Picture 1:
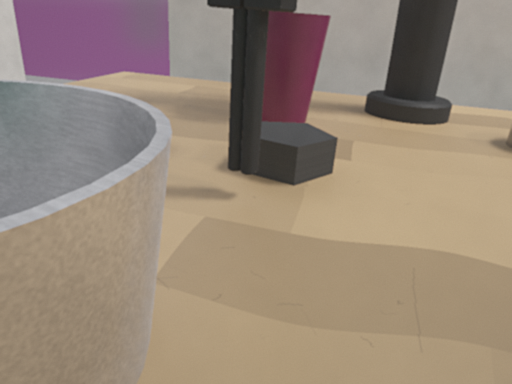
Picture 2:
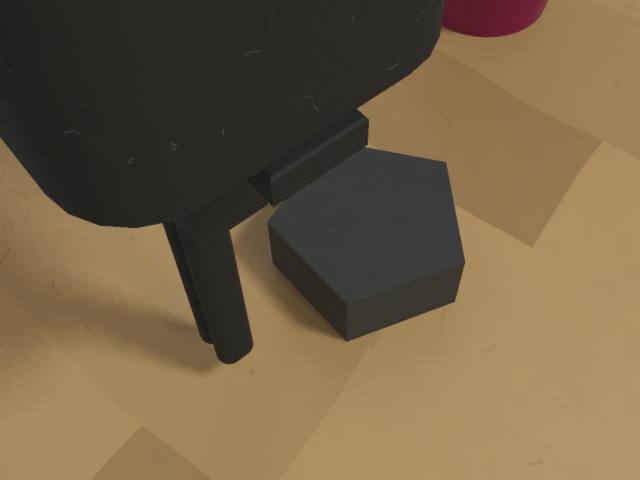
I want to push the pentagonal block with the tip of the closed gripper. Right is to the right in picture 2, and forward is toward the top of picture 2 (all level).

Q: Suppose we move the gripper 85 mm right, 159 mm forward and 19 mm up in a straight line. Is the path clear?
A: No.
